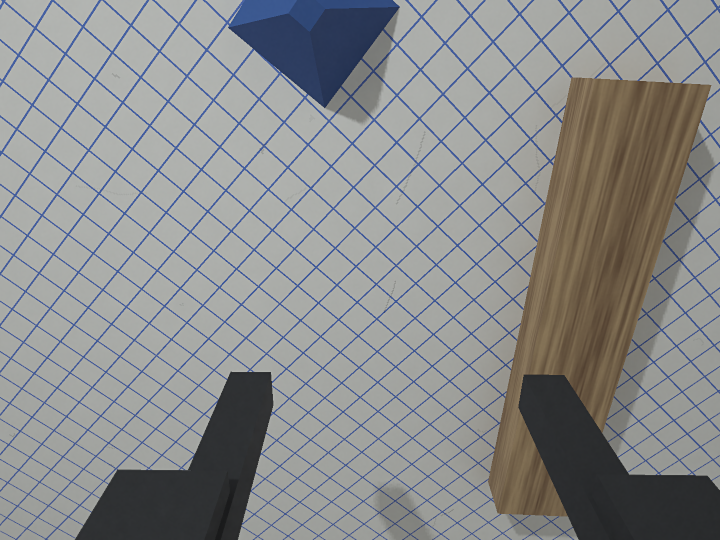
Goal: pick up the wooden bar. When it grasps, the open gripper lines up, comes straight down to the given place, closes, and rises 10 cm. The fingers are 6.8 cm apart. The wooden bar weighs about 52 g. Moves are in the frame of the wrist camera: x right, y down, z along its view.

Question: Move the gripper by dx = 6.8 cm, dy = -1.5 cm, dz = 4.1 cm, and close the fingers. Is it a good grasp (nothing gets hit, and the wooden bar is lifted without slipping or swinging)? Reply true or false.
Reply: true

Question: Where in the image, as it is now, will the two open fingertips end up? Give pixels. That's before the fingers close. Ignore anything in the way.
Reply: (482, 317) and (670, 319)

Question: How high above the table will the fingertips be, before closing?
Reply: 0.5 cm
